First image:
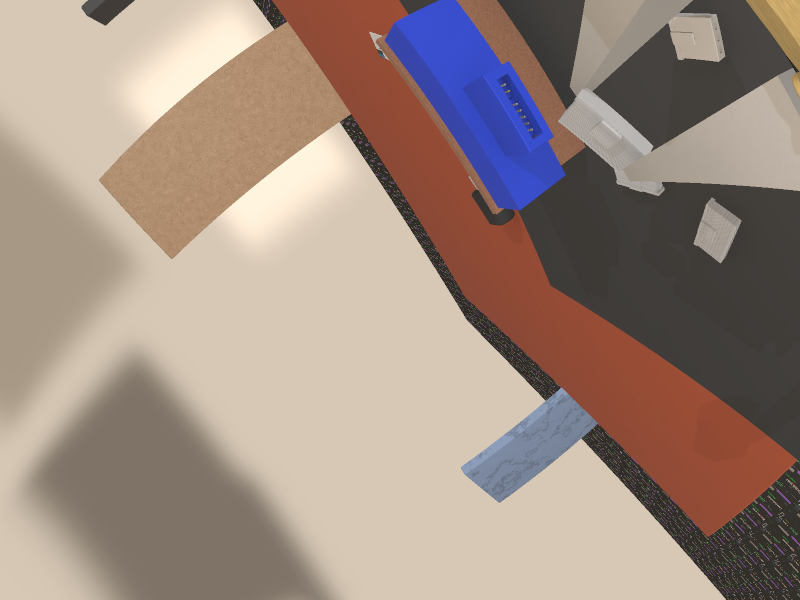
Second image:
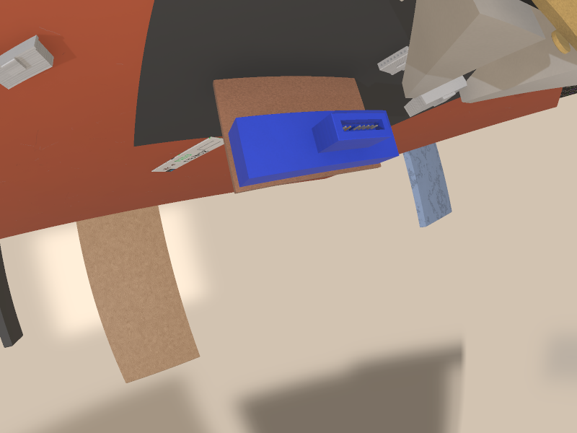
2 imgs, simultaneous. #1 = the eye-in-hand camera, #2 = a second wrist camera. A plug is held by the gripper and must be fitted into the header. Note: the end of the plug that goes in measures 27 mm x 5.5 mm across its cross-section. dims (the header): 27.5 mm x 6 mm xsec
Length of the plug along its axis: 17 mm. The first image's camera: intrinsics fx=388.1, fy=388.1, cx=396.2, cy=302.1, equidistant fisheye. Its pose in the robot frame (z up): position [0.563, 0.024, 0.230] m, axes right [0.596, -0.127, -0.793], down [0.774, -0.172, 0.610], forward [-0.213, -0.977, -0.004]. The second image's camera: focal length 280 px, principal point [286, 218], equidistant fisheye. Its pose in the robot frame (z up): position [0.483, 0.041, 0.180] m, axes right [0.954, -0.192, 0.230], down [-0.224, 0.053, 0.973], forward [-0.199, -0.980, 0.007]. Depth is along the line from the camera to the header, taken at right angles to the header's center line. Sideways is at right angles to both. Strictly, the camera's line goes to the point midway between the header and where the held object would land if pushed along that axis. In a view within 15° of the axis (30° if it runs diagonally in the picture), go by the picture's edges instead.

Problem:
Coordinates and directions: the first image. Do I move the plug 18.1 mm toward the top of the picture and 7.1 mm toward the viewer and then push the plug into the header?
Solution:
Not yet. Tilt the plug's rear end 20 deg toward the bottom of the picture and 6 deg away from the viewer, pivoting on its leading end. Turn it 15 deg clockwise, as seen from its rear end. Then make that move, and push it straight in.
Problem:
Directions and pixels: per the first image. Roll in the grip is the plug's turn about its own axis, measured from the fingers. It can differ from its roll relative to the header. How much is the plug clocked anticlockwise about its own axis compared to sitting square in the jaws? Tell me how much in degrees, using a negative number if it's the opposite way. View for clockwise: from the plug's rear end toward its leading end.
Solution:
+24
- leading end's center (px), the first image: [591, 141]
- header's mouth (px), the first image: [520, 106]
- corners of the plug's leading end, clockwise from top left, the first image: [564, 111], [623, 162], [617, 172], [557, 121]
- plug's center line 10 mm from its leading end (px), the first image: [605, 130]
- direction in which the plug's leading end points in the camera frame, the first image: [-0.01, 0.01, 1.00]
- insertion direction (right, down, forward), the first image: [-0.22, -0.28, 0.94]
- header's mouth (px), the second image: [363, 124]
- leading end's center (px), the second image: [427, 102]
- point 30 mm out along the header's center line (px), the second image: [404, 101]
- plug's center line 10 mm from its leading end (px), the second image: [437, 94]
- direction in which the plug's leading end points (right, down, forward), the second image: [-0.01, 0.01, 1.00]
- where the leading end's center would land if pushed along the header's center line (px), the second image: [389, 121]
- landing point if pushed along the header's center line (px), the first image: [547, 146]
